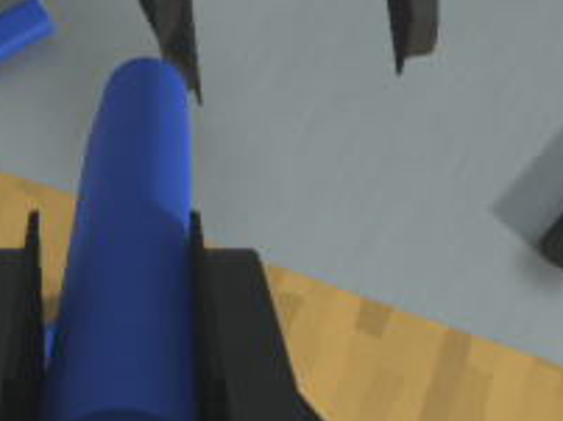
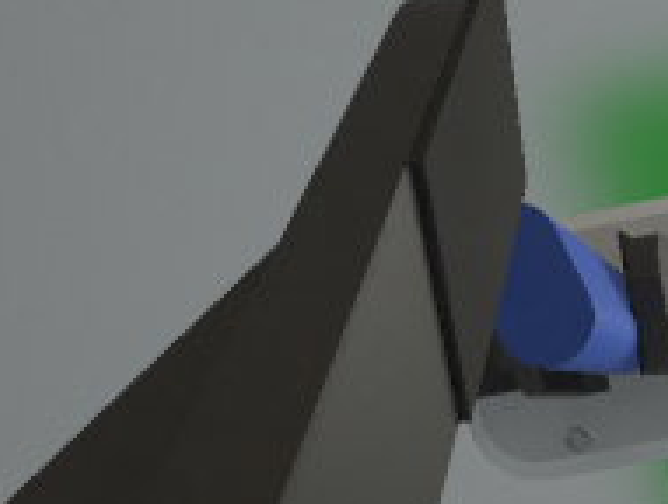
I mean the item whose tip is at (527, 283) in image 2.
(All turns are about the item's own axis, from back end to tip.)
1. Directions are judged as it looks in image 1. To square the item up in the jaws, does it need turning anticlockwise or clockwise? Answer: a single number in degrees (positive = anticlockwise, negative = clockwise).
18
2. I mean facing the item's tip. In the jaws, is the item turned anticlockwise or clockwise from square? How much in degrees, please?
18° anticlockwise
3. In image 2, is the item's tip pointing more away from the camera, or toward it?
toward
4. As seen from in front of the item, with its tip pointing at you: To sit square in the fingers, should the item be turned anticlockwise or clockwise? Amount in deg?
18° clockwise
